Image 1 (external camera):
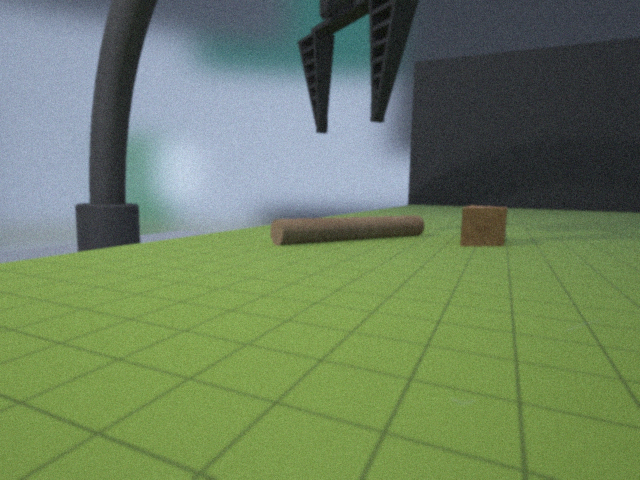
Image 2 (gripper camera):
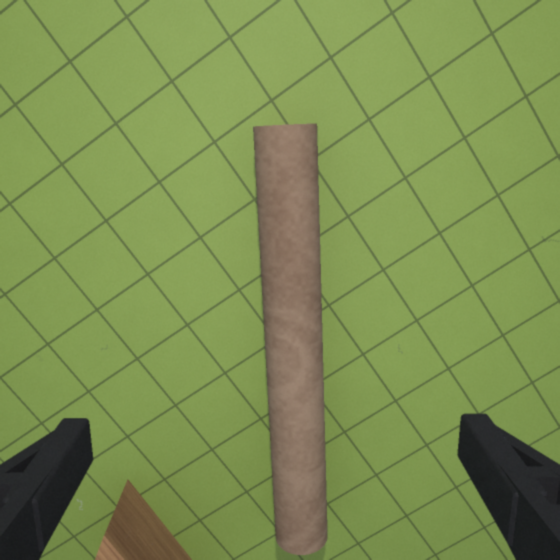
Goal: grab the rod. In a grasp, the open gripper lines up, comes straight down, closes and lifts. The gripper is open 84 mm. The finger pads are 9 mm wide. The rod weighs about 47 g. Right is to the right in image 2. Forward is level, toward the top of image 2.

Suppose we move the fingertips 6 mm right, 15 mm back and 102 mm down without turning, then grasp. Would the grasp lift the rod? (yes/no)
yes
